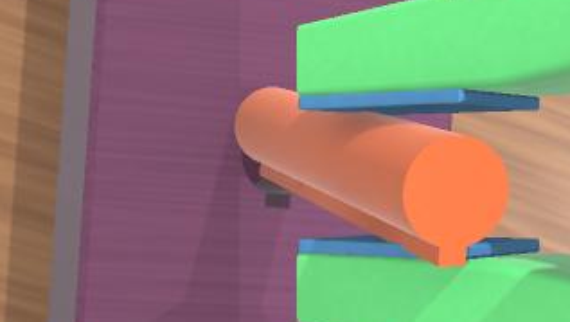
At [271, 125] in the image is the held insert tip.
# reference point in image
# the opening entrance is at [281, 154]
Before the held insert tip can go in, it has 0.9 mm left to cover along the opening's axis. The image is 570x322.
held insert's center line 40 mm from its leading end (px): [422, 180]
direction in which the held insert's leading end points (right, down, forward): [-0.26, -0.14, 0.96]
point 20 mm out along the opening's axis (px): [346, 151]
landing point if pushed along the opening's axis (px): [269, 125]
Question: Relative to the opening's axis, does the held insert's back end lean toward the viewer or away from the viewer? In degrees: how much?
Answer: toward, 1 degree
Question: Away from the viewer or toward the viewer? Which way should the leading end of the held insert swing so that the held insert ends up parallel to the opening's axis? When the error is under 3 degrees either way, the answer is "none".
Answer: none
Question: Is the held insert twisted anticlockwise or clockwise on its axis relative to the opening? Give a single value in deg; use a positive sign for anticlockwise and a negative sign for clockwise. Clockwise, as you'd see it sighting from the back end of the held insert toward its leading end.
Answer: 4
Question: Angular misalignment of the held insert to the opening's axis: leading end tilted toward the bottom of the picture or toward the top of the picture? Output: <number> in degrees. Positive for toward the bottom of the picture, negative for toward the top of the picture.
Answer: -8
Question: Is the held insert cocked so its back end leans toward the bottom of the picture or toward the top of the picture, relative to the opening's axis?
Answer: down
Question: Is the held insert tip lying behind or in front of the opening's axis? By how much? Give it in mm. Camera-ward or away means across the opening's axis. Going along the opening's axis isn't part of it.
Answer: in front, 1.1 mm
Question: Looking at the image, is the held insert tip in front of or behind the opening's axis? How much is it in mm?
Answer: in front, 1.1 mm
